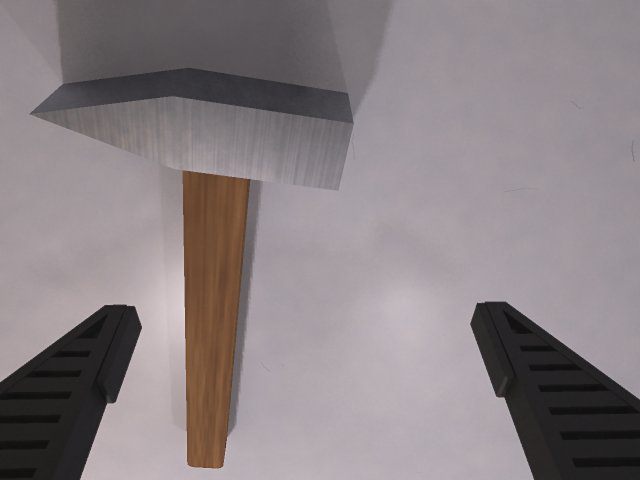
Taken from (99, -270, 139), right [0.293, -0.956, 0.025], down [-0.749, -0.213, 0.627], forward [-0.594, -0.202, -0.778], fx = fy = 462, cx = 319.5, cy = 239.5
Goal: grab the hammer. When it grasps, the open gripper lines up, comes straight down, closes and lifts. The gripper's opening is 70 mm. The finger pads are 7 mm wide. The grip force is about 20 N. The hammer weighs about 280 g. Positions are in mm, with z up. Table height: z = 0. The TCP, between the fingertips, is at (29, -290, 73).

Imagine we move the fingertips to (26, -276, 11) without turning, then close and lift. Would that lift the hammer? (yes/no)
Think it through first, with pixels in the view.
Open fingertips: (147, 162) and (371, 162)
Their height above the table: 11 mm
Way in: clear.
The fingers overlap it by 11 mm from their tips.
Width at the pads: 47 mm
Once gripped, the pads press on it about 10° from head-on.
Weight: about 280 g
Center of mass: (226, 165), 13 mm horizontally from the middle of where it's gripped
The pads can hold that.
Answer: yes
